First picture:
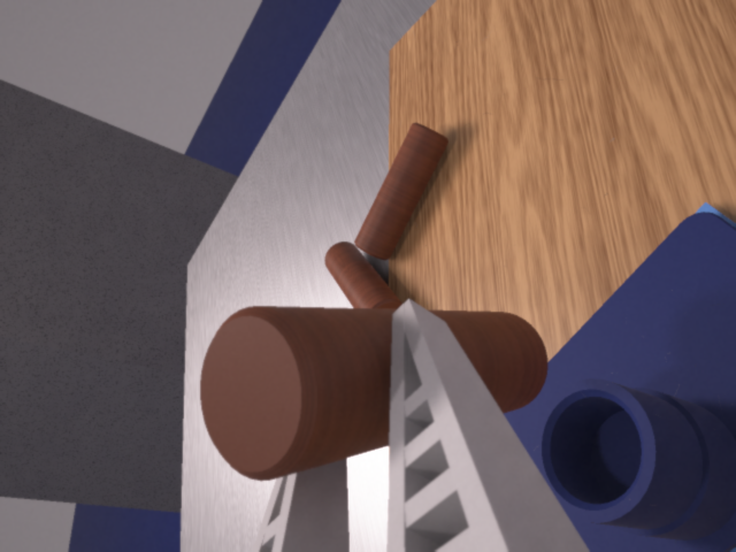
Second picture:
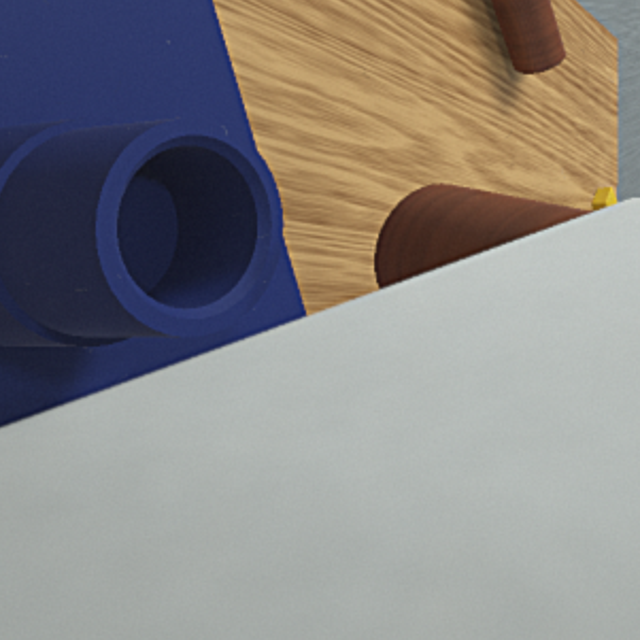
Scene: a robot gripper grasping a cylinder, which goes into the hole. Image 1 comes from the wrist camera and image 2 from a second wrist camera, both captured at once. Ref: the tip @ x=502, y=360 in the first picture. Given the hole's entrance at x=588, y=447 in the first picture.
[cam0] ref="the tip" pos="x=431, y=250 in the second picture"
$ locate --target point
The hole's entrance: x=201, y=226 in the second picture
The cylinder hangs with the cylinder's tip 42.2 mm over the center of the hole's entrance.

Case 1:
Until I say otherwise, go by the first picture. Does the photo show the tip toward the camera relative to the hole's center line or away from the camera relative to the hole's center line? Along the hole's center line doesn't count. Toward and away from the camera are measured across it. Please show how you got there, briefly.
The first picture: tip at x=502, y=360, hole at x=588, y=447
The second picture: tip at x=431, y=250, hole at x=201, y=226
Let g be the gap along the axis, d the offset away from the first picture's camera, and s the offset downward in the first picture
s ≈ -18.4 mm
In the first picture it looks 26.2 mm out along the axis: 0.58 g + 0.81 d + 0.06 s = 26.2
In the second picture it looks 7.4 mm across the axis (down is positive): -0.84 d - 0.55 s = 7.4
Solving: g = 42.6 mm, d = 3.2 mm
Answer: Away
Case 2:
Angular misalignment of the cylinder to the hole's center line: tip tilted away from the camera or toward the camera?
Away
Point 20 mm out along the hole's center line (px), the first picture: x=547, y=438
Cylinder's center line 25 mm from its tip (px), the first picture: x=459, y=366
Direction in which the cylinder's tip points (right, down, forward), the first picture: [0.62, 0.06, 0.78]
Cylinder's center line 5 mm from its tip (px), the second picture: x=446, y=254
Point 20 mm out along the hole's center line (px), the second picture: x=281, y=222
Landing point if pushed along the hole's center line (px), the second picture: x=267, y=255
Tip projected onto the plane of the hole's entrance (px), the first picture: x=592, y=388
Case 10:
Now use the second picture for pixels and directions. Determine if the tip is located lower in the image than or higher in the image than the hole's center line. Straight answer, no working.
Lower
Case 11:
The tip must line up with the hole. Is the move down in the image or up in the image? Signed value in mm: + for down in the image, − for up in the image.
-6.9
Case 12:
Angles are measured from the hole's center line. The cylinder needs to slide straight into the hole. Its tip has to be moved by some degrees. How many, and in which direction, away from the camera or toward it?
21 degrees, toward the camera.
